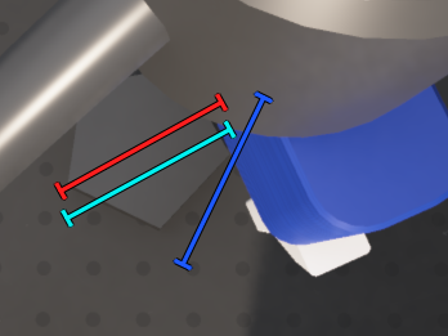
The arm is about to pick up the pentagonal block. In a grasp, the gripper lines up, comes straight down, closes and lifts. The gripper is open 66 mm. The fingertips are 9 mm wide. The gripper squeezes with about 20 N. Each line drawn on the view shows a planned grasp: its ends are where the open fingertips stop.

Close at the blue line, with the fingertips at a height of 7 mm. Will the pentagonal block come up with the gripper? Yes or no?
No
